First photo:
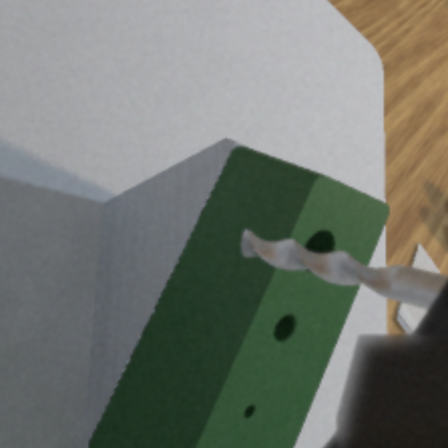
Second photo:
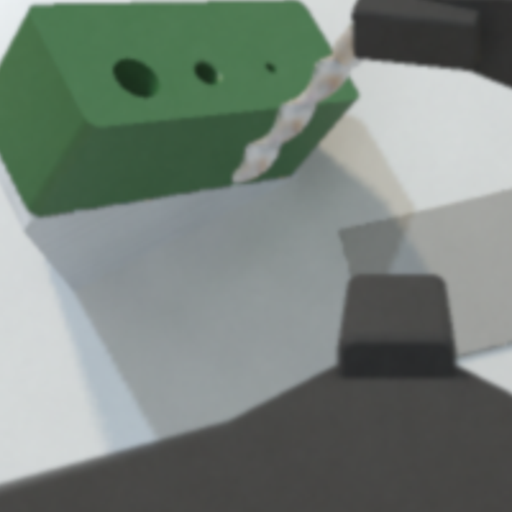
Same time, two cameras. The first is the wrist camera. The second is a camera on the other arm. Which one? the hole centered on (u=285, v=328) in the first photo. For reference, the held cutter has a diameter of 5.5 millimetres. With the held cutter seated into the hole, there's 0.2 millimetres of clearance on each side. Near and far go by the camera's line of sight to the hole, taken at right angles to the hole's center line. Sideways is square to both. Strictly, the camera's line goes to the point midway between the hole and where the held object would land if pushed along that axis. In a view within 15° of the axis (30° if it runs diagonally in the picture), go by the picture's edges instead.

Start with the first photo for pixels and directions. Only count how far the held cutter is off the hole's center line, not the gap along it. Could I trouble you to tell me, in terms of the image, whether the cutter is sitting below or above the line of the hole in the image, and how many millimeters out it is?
Above, 11.0 mm
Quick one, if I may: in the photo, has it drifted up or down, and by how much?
Up, 11.0 mm
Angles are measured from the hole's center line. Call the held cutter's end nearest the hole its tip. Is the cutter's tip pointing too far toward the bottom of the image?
Yes
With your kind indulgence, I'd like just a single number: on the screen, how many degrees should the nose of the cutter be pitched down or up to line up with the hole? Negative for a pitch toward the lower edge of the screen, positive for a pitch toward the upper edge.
+6°
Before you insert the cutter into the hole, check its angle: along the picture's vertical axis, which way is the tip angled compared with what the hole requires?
Down
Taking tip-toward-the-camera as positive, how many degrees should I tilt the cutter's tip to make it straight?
6 degrees
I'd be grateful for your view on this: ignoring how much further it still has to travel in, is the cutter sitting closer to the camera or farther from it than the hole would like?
closer
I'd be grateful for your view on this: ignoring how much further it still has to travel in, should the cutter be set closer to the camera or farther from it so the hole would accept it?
farther
